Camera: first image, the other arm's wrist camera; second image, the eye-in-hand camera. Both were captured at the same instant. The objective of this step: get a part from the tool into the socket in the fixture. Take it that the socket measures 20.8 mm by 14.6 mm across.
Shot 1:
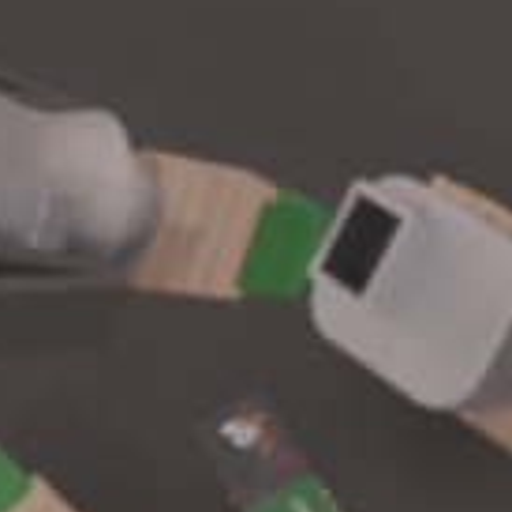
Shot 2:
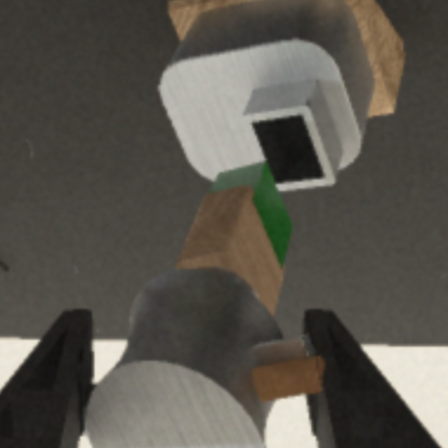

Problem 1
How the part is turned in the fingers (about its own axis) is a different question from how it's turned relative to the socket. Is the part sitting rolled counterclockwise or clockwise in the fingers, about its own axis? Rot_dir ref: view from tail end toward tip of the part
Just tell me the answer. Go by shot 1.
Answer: counterclockwise
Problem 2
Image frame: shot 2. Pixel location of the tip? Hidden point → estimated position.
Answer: (256, 197)
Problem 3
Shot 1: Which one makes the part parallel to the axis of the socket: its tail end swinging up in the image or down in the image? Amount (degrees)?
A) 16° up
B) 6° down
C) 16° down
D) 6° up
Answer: D
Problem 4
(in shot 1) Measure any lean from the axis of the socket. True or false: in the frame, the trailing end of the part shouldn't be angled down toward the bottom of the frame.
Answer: True
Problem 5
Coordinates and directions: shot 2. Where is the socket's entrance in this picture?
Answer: (288, 150)
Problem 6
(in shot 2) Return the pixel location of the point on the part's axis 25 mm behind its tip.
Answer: (238, 253)
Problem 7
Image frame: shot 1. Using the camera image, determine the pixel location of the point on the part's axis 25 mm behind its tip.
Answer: (210, 229)
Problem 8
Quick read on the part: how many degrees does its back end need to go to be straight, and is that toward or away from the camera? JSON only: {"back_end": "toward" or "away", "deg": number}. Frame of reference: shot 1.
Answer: {"back_end": "toward", "deg": 8}
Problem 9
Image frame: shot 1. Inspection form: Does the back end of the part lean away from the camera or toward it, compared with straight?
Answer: The back end leans 8° away from the camera.
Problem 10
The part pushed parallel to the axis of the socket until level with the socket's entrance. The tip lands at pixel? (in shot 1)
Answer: (358, 262)
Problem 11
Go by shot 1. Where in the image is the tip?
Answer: (296, 243)
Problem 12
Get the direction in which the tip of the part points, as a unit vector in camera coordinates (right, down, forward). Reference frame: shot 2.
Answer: [0.21, -0.40, 0.89]
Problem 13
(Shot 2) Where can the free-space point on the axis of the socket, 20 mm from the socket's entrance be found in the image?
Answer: (272, 196)
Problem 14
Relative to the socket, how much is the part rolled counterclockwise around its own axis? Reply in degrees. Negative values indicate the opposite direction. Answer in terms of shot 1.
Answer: +4
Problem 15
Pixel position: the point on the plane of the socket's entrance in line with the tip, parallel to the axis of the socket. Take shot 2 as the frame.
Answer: (277, 139)
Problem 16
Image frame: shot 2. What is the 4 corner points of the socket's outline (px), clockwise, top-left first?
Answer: (250, 122), (302, 114), (325, 178), (275, 184)
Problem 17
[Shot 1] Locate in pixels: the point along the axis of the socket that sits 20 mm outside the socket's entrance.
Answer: (311, 228)
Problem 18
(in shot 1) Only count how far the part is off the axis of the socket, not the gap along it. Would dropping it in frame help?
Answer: No
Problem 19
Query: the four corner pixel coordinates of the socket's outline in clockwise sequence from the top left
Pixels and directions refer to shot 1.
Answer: (359, 191), (404, 218), (360, 299), (317, 269)
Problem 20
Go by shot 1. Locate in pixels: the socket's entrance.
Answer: (360, 244)
